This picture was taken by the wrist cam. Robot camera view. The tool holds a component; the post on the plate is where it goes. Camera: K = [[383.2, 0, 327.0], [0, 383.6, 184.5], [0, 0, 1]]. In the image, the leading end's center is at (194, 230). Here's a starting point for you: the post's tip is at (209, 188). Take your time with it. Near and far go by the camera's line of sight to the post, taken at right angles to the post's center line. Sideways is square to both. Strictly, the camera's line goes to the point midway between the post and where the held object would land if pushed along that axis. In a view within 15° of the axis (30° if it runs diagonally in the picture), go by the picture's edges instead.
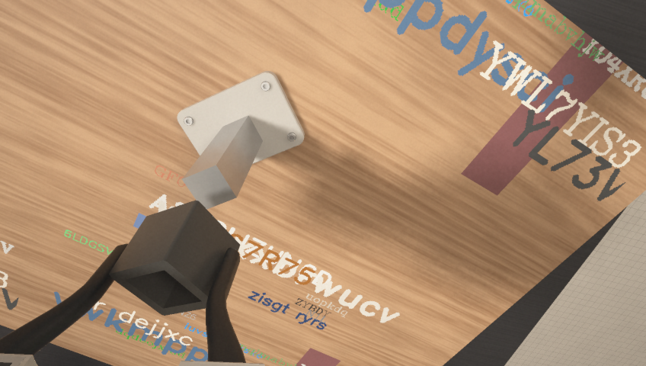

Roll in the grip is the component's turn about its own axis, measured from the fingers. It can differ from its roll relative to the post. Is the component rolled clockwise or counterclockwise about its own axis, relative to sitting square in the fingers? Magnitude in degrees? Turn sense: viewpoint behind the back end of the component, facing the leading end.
counterclockwise, 28.4°
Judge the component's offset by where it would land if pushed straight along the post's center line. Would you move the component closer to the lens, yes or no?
Yes
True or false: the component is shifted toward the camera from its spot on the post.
False
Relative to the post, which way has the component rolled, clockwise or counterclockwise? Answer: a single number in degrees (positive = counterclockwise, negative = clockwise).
2.3
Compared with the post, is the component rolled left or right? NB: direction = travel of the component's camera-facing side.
left
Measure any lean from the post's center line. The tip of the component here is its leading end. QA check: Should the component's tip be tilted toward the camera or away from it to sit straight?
The tip should be tilted 15.0° away from the camera.
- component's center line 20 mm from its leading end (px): (166, 285)
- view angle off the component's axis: 55.3°
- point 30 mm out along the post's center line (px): (178, 238)
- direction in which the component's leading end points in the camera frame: [0.13, -0.67, 0.73]
